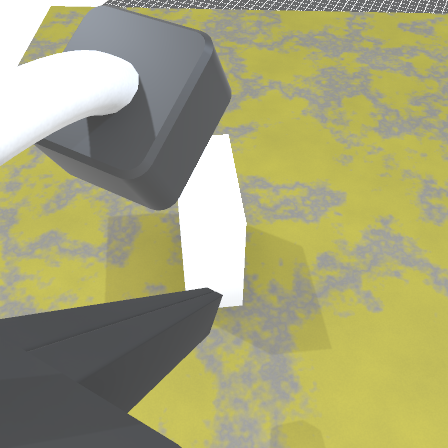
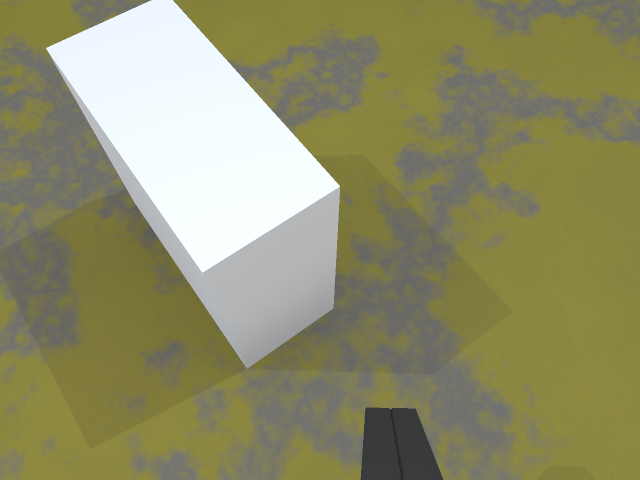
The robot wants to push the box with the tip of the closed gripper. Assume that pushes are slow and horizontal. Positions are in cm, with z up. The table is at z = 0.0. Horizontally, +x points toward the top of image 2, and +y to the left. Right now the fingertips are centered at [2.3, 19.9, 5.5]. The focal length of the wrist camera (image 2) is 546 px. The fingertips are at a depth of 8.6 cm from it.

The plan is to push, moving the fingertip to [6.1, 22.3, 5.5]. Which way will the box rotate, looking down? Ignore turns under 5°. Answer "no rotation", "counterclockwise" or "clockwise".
no rotation
